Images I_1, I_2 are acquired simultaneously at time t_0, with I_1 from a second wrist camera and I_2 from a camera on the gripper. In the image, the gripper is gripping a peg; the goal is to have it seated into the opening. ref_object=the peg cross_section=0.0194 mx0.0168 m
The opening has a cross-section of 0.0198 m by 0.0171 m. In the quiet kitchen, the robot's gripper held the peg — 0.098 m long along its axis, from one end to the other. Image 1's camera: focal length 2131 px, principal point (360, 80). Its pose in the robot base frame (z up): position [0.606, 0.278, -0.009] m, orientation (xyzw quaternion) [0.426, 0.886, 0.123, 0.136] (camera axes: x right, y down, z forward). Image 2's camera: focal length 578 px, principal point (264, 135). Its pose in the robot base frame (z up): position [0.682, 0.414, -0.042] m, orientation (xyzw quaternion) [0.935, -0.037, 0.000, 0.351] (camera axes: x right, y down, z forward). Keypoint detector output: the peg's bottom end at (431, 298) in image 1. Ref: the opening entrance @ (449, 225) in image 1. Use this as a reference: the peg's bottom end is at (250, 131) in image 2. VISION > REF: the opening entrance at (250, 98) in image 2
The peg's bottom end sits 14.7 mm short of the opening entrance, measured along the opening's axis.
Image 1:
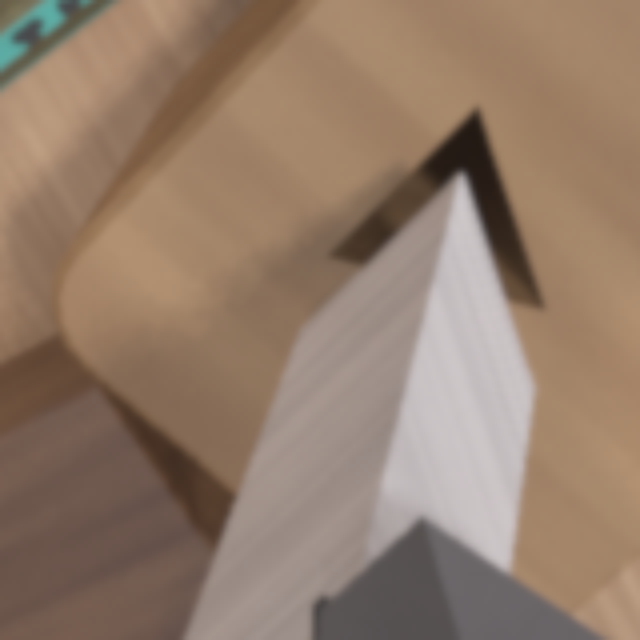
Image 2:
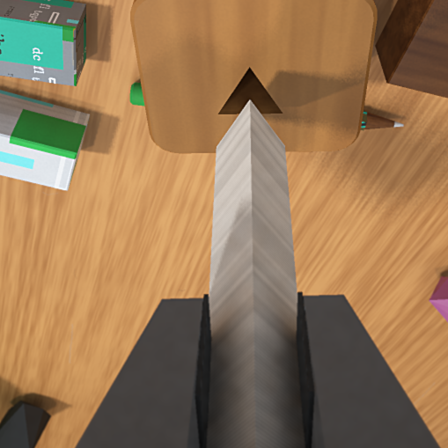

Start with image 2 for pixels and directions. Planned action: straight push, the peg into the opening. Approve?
Yes. It's lined up and straight, so push it straight in.
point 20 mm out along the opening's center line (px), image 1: (424, 327)
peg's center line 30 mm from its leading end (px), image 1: (382, 492)
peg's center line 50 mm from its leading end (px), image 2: (253, 286)
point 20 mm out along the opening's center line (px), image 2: (250, 144)
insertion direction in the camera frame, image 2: [-0.03, -0.66, 0.75]
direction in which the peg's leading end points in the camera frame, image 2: [-0.03, -0.66, 0.75]
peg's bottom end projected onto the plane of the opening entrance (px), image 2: (250, 99)
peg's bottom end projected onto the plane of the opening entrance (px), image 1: (449, 225)

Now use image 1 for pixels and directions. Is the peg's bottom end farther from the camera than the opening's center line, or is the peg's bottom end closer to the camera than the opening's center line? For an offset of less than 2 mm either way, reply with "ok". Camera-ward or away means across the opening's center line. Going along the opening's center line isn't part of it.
ok
